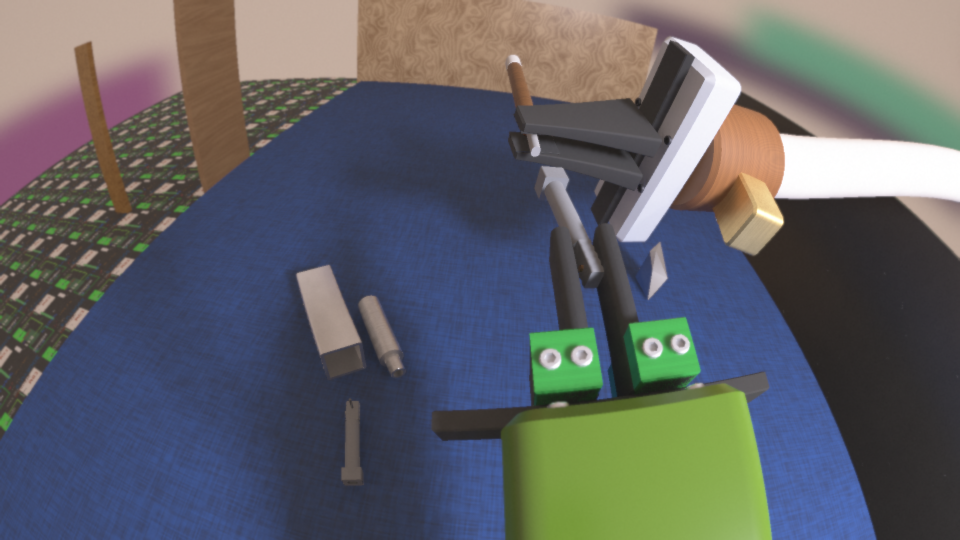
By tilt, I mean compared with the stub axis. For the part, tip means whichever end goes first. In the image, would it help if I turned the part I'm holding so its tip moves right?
Yes
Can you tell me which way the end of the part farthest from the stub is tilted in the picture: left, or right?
Right
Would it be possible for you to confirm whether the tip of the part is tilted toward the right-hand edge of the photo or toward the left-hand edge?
It is tilted toward the left-hand edge.
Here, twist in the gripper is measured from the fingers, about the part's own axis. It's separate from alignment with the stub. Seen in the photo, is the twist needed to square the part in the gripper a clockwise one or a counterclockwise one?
It's a counterclockwise twist.
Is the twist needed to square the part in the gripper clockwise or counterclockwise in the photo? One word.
counterclockwise
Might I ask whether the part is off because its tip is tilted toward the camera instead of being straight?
No
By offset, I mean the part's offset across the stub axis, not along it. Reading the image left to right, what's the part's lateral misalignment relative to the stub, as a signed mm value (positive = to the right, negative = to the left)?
+2.7 mm
